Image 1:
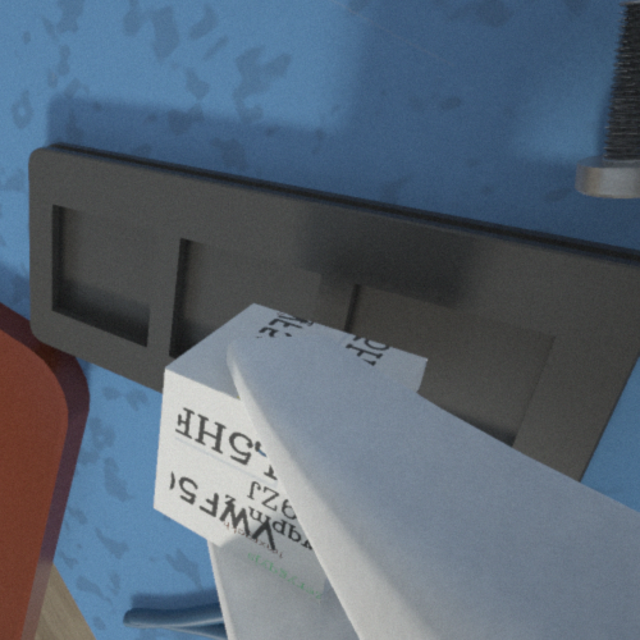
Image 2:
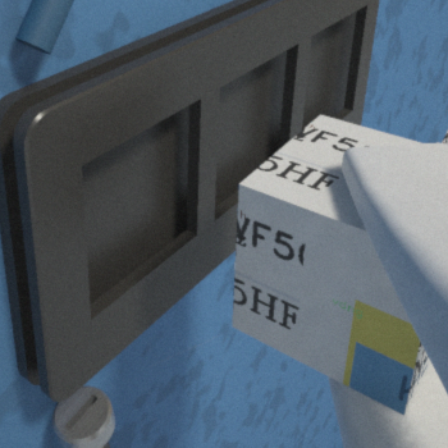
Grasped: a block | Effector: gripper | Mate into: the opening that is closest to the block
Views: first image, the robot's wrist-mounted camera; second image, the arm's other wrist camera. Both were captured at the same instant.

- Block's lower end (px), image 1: (319, 398)
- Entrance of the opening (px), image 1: (424, 381)
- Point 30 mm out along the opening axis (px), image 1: (373, 465)
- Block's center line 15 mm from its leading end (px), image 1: (281, 439)
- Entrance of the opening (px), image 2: (147, 205)
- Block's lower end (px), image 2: (277, 216)
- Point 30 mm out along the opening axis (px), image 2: (301, 278)
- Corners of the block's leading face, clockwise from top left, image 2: (238, 183), (319, 114), (306, 241), (231, 326)
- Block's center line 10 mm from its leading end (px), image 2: (332, 238)
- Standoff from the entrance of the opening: 18.8 mm
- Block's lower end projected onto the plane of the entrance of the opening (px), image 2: (189, 179)
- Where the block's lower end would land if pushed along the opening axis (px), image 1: (354, 355)
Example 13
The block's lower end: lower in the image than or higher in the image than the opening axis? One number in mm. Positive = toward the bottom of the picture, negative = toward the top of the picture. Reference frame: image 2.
-7.4
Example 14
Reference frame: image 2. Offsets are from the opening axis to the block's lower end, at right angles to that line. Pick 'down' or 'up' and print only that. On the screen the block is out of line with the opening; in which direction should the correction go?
down
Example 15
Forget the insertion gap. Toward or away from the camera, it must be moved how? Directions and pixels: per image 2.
Toward the camera
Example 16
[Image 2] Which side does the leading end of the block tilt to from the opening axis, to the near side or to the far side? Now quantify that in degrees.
Near side, 1°
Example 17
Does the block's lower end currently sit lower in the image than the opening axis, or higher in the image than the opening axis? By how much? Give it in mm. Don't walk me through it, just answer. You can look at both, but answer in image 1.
Higher, 0.4 mm
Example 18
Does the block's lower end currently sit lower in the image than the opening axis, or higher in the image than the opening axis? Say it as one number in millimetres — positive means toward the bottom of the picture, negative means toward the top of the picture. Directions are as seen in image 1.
-0.4
